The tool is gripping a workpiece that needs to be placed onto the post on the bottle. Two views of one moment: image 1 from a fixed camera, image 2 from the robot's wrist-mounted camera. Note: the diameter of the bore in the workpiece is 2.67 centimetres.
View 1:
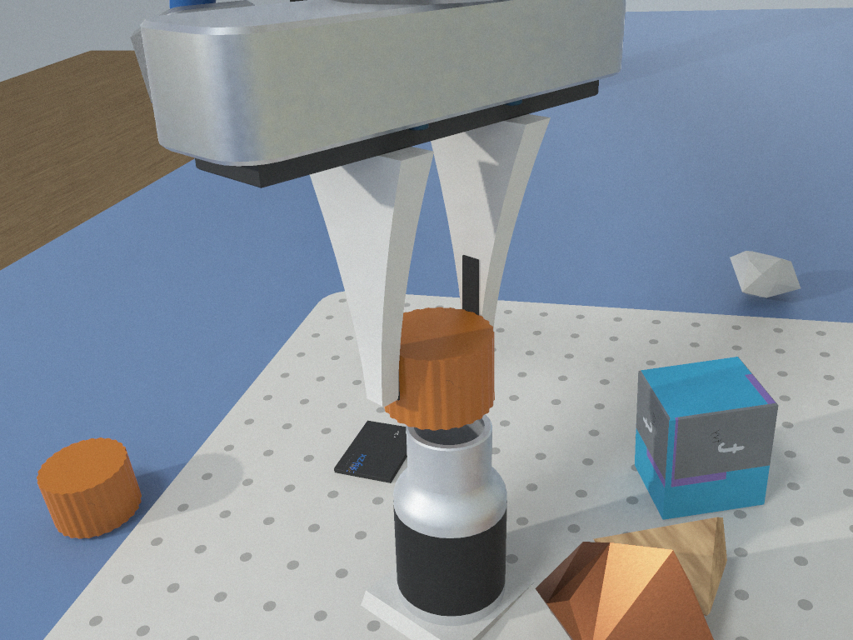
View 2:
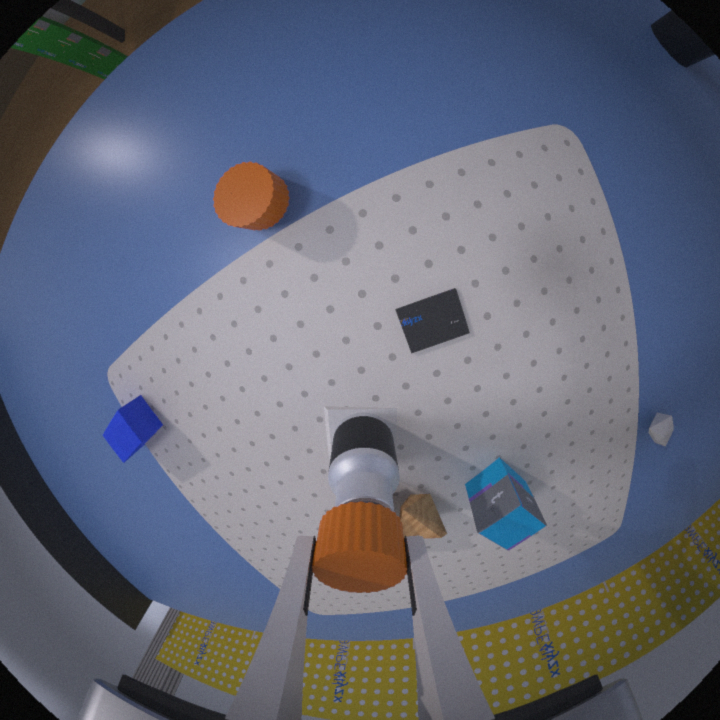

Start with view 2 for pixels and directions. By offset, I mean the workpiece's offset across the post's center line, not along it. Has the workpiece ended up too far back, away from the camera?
No
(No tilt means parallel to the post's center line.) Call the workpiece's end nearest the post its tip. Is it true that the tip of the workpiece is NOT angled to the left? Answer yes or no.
yes
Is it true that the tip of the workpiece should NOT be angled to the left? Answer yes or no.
no
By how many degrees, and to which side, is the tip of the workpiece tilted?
2° to the right
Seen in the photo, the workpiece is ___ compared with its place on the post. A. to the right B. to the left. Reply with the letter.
B
